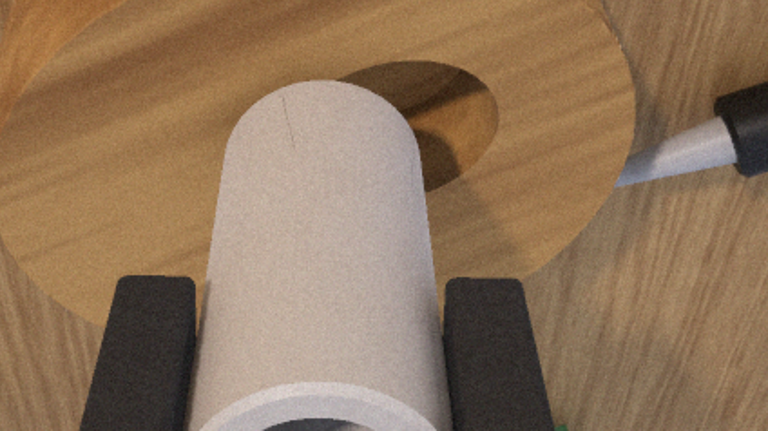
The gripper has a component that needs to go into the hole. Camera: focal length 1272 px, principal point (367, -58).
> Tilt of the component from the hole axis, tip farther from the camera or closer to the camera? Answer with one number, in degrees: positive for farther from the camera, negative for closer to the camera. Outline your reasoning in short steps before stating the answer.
If it were straight, the component would be seen about 52° from end-on
It's seen about 31° from end-on
Its back end leans 52 - 31 = 21° closer to the camera, so its tip points farther from the camera
So: 21
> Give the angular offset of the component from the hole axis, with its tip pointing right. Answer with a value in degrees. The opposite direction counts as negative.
5
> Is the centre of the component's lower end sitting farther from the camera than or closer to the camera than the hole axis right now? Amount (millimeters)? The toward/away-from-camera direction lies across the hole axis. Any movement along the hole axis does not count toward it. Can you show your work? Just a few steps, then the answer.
Tip at (322, 167), hole at (394, 135)
Gap along the axis ≈ 7.8 mm
Pushed straight in, it lands at (315, 126)
Its miss has a component of 24.3 px closer to the camera
Scale that way ≈ 4.27 px/mm
Offset = 24.3 / 4.27 = 5.7 mm
So: 5.7 mm closer
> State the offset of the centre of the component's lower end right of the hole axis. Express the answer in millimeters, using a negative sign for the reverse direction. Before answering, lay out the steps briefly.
Tip at (322, 167), hole at (394, 135)
Gap along the axis ≈ 7.8 mm
Pushed straight in, it lands at (315, 126)
Its miss has a component of 75.8 px left
Scale that way ≈ 6.65 px/mm
Offset = 75.8 / 6.65 = 11.4 mm
So: -11.4
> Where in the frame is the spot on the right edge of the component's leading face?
(419, 151)
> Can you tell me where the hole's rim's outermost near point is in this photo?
(382, 63)
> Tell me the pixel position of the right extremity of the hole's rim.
(498, 113)
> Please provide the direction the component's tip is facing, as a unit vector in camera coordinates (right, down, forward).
[-0.03, -0.36, 0.93]
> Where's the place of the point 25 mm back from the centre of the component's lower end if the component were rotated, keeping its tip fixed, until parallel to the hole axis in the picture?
(348, 318)
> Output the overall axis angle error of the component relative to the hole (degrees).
22
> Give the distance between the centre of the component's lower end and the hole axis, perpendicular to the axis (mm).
12.8
